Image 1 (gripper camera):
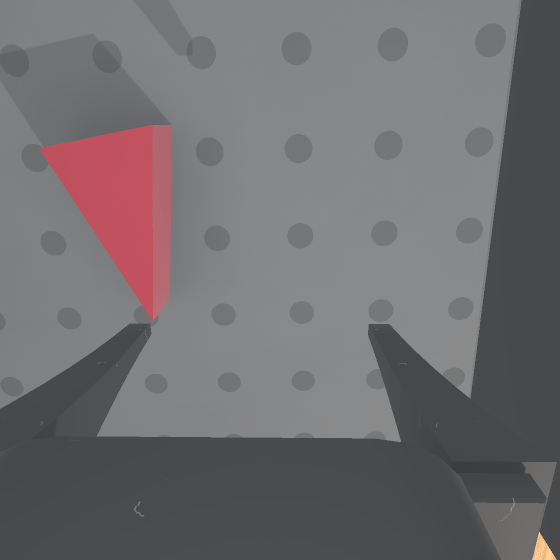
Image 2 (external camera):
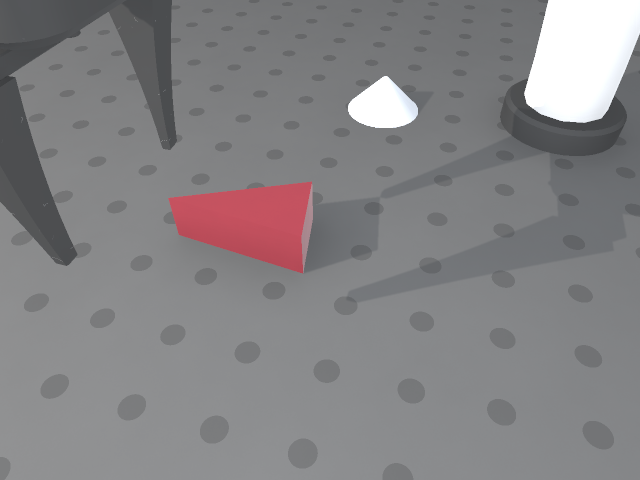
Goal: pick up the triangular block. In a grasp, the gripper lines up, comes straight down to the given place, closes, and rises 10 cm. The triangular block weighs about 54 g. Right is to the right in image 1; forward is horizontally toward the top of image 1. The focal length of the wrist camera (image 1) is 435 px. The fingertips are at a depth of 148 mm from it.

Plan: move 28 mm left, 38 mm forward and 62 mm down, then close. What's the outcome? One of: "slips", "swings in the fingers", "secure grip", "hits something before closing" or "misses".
hits something before closing
